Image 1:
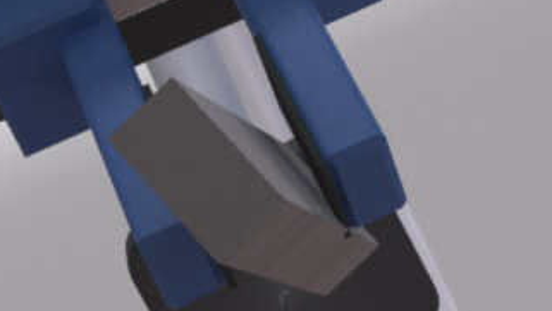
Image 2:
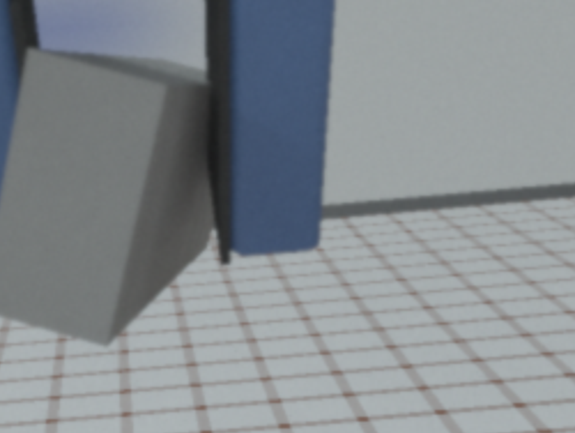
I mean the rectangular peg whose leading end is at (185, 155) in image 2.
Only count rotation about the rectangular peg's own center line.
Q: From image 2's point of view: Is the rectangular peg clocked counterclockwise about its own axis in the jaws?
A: No

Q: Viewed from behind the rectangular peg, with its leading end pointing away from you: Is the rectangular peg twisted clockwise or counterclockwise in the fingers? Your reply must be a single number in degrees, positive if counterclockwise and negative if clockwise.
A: -18
